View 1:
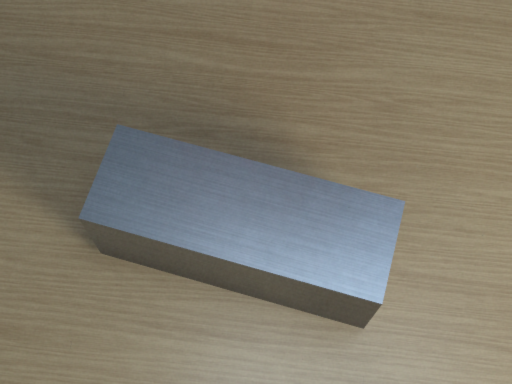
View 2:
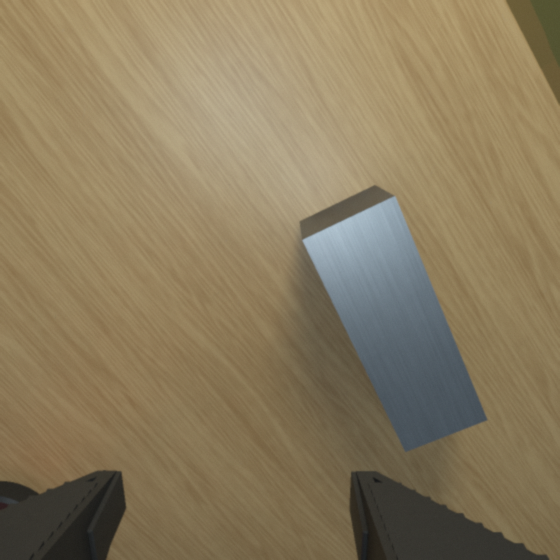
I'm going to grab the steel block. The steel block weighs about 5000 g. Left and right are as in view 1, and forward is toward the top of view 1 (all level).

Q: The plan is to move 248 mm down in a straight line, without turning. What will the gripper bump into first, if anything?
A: The steel block
